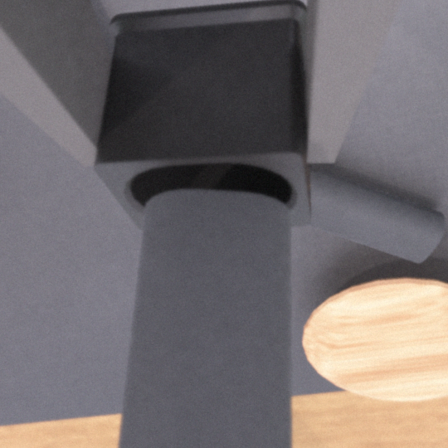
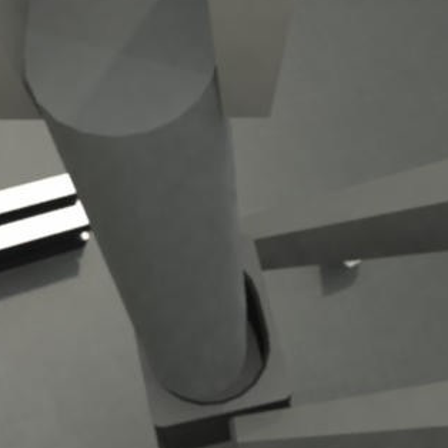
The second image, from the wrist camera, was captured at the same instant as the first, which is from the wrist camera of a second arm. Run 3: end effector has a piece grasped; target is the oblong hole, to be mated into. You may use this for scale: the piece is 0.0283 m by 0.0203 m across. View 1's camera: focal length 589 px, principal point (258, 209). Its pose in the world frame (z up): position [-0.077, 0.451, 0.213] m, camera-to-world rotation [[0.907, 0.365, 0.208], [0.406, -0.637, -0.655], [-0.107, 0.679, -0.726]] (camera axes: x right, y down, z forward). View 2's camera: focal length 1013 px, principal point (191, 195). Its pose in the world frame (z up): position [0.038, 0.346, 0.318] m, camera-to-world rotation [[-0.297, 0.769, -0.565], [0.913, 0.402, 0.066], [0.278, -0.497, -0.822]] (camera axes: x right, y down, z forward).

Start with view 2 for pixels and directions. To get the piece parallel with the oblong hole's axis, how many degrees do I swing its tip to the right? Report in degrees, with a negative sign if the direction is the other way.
-1
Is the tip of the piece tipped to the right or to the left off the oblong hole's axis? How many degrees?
1° right
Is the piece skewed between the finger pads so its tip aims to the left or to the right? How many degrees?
0°
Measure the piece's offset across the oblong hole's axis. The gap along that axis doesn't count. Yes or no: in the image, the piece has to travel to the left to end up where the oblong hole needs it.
No
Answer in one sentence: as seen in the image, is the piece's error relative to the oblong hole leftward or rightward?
Its error is leftward.
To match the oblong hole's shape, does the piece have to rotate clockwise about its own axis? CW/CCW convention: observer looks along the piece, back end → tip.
no
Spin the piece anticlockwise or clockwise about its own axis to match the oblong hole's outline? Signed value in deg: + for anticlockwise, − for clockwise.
14
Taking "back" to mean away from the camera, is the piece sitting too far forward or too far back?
too far forward
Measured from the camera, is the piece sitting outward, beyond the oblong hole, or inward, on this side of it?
Inward
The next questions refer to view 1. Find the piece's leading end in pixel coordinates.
(218, 215)
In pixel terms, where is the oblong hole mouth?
(210, 198)
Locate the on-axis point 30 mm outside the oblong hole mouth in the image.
(201, 353)
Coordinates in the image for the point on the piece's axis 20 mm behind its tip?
(213, 316)
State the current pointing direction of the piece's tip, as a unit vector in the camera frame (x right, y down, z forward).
[0.02, -0.90, 0.44]
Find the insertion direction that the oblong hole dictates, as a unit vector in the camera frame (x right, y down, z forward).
[0.02, -0.89, 0.45]
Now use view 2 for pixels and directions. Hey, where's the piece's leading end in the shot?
(197, 330)
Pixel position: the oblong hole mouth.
(204, 326)
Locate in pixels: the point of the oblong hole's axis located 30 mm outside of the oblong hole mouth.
(196, 278)
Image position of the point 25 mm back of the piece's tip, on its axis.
(187, 291)
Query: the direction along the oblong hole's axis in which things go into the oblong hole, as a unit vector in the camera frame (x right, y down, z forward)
[0.06, 0.41, 0.91]
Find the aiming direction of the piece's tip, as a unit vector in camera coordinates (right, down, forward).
[0.07, 0.41, 0.91]
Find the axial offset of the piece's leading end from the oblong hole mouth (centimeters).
0.30
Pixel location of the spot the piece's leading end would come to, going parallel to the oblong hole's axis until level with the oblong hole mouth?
(198, 334)
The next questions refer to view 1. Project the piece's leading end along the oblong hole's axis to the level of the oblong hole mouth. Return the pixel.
(219, 201)
